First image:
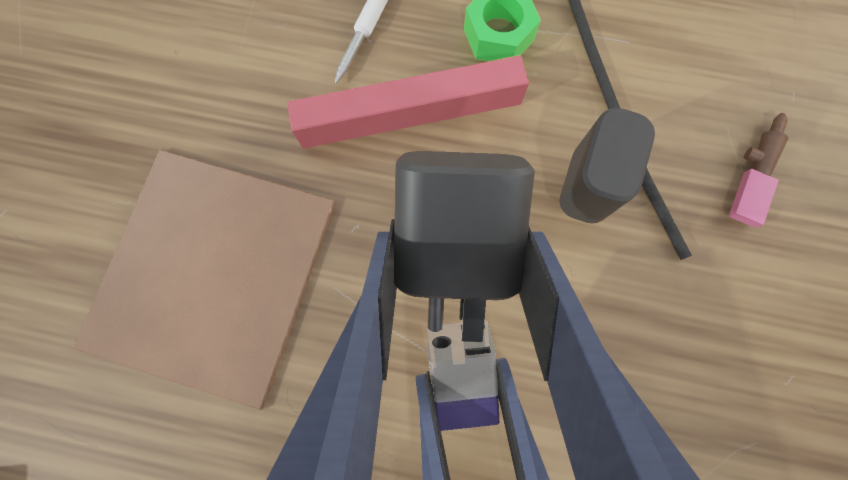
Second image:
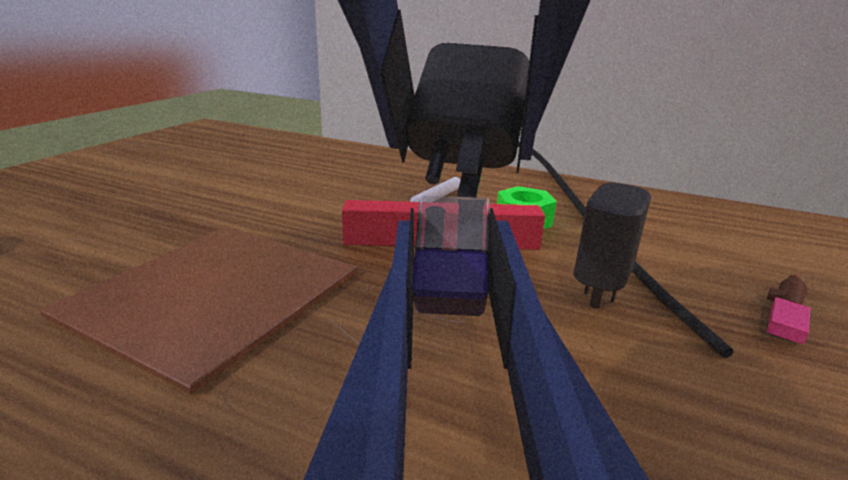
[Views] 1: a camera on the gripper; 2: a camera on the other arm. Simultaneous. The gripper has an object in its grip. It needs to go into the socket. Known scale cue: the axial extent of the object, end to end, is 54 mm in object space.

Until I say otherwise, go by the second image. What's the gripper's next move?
Tilt the object's rear end 9 deg to the left and 5 deg nearer to the camera, pivoting on its tip. Twist it 3 deg anticlockwise, as seen from its rear end. Move the object 1.7 mm to the right and 4.3 mm further from the camera. Then slide it straight in.
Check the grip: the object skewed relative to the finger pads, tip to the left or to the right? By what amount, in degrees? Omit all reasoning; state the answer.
left, 2 deg
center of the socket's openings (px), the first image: x=459, y=340
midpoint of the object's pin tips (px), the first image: x=453, y=329
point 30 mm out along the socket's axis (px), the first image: x=451, y=260
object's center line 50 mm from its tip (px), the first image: x=463, y=172
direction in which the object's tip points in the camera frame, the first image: [-0.03, 0.93, 0.36]
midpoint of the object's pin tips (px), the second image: x=450, y=182
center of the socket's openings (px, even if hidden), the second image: x=454, y=211
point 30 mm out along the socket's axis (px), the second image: x=458, y=134
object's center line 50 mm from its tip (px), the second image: x=477, y=75
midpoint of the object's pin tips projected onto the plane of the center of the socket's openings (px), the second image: x=448, y=204
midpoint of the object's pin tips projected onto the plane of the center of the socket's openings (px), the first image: x=455, y=349
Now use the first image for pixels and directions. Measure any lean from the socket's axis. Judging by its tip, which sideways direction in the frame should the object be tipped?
Right
